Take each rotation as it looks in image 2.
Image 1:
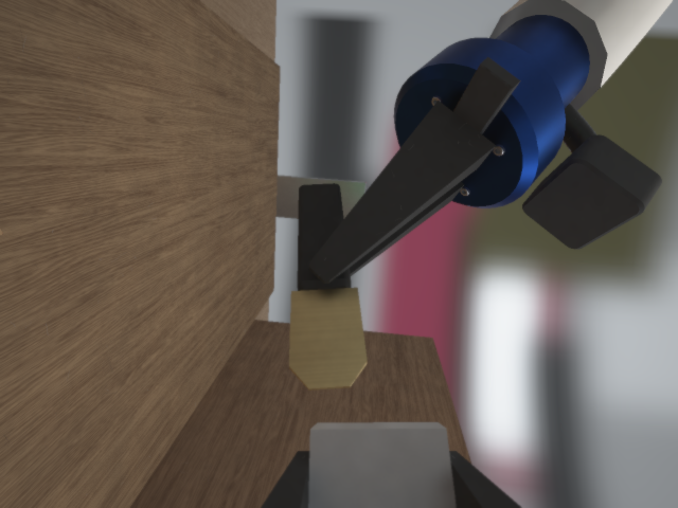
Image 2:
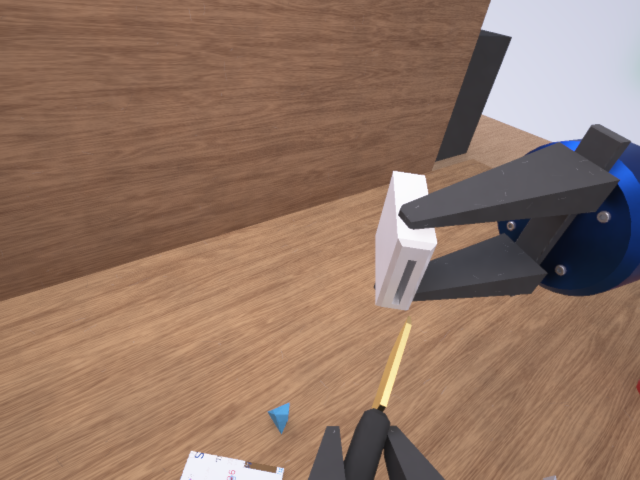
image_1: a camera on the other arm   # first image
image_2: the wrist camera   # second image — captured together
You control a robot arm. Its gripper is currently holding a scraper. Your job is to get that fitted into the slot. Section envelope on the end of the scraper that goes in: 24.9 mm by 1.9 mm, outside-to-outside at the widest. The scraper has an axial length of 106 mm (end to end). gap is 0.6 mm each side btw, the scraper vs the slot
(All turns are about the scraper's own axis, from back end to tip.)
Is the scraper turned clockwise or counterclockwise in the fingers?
clockwise
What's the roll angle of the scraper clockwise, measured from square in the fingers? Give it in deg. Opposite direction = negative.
+8.0
